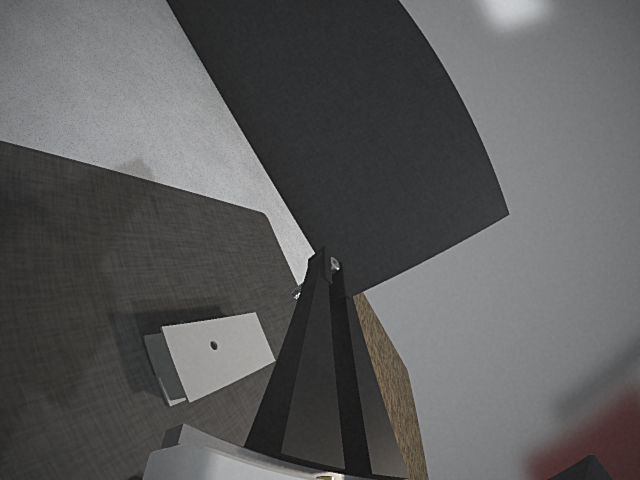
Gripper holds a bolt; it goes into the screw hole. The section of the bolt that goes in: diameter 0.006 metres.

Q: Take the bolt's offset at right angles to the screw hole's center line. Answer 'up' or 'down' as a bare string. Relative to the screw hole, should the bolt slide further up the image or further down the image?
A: down
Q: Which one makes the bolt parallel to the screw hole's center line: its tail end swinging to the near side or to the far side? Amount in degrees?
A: Far side, 10°
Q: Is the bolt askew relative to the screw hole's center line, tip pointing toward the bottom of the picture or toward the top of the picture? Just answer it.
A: Down
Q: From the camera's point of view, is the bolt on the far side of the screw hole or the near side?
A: The far side
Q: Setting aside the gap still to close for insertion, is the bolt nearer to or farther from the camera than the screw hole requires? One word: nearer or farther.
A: farther
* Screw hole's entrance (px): [214, 345]
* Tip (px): [294, 294]
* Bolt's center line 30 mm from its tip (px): [327, 268]
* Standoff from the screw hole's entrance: 73.1 mm
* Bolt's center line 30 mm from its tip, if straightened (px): [334, 275]
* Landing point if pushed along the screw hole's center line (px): [214, 330]
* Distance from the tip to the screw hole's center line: 12.9 mm
